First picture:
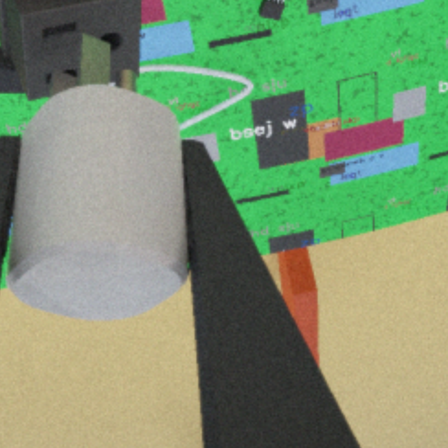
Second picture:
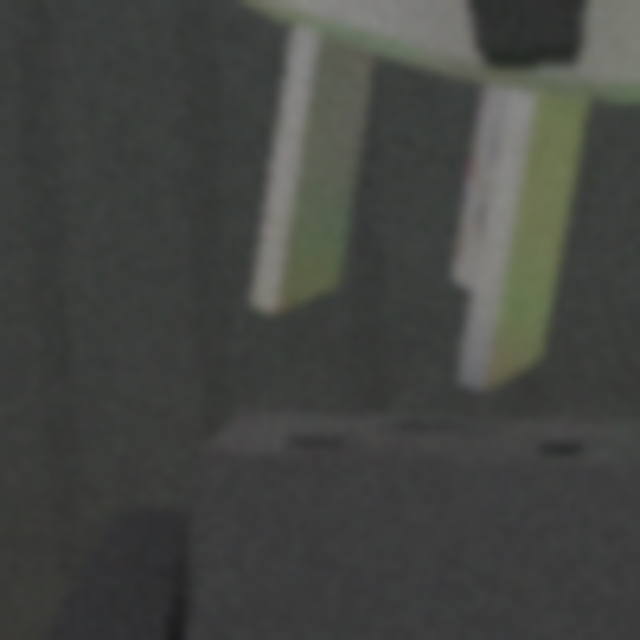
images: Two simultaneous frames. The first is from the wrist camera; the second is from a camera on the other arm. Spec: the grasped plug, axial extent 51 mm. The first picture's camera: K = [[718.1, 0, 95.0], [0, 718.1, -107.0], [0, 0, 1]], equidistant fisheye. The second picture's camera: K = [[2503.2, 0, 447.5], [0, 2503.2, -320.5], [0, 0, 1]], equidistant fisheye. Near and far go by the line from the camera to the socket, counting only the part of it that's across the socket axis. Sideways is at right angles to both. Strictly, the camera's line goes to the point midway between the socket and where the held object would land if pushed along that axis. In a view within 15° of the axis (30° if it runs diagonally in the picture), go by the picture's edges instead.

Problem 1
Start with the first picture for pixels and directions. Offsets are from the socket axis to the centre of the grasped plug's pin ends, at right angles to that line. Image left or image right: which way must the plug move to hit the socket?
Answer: Image left

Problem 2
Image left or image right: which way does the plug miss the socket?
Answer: Image right

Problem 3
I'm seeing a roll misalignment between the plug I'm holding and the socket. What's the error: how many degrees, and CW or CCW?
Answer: 28° CW

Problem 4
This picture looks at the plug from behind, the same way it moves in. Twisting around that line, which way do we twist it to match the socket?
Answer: Counterclockwise.

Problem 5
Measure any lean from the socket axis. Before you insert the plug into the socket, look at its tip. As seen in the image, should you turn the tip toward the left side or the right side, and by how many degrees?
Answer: The left side, 21 degrees

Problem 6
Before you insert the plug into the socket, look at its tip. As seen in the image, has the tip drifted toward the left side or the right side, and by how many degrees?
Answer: The right side, 21 degrees
